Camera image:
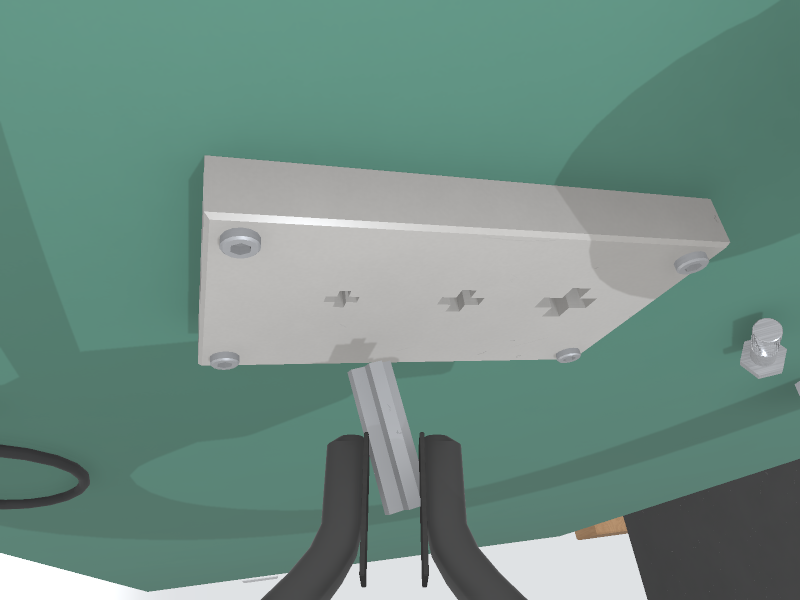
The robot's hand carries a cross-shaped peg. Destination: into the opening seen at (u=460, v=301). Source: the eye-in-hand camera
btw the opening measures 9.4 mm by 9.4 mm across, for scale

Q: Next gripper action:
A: Tilt the cross-shaped peg's rear end 7° to the left and 14° nearer to the camera, pivoting on its leading end. Move the cross-shaped peg 0.021 m to the right and 0.011 m nearer to the camera. Then slide it straight in.
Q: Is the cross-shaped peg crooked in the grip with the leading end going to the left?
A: yes
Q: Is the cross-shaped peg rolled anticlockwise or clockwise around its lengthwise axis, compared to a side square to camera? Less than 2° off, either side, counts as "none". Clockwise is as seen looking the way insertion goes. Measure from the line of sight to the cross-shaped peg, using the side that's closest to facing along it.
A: clockwise
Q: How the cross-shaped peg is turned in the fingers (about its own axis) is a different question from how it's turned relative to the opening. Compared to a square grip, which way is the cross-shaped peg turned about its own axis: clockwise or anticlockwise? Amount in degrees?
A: 20° clockwise
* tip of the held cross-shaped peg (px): x=369, y=366
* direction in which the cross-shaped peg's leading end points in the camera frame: [-0.27, -0.93, 0.23]
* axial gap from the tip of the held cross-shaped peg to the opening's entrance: 0.007 m
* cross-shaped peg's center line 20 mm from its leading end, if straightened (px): x=380, y=459
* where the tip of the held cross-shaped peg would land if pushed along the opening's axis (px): x=365, y=338
